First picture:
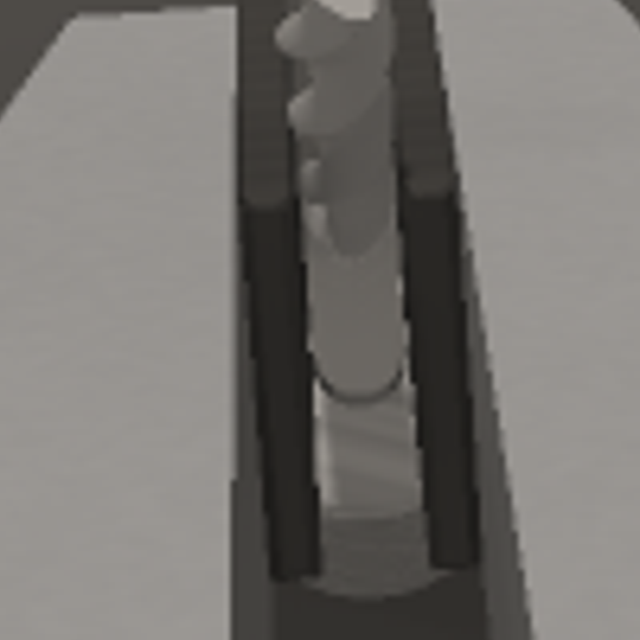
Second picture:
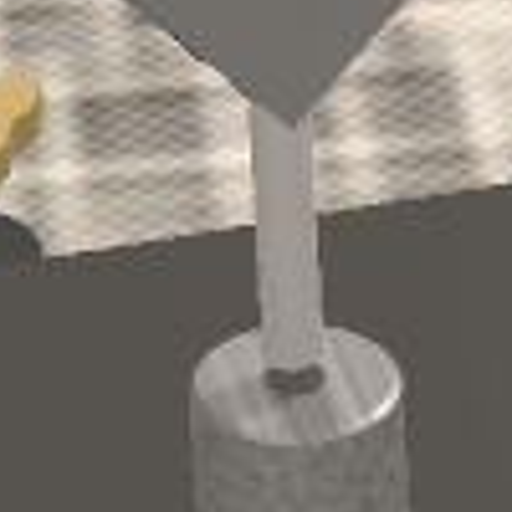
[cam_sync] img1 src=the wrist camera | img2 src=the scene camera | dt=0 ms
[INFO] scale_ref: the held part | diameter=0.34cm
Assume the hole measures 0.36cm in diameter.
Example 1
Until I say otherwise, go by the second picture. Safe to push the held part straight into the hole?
Yes. It's lined up and straight, so push it straight in.

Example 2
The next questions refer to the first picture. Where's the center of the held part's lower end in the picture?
[358, 352]

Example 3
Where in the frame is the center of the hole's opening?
[359, 360]

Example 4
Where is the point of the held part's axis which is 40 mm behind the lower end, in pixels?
[336, 62]

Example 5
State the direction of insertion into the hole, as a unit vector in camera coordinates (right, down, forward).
[0.04, 0.36, 0.93]

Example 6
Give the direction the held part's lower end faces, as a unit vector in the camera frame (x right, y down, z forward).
[0.04, 0.36, 0.93]

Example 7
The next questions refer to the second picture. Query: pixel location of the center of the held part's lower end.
[293, 358]

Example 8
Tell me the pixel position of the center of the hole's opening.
[294, 378]

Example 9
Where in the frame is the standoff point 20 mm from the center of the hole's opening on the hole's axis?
[276, 67]

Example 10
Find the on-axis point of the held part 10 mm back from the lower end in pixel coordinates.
[284, 204]

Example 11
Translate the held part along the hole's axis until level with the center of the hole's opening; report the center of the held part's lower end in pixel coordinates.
[294, 378]

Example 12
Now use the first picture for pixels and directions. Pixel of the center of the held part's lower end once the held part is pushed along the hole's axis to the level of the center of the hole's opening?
[359, 359]
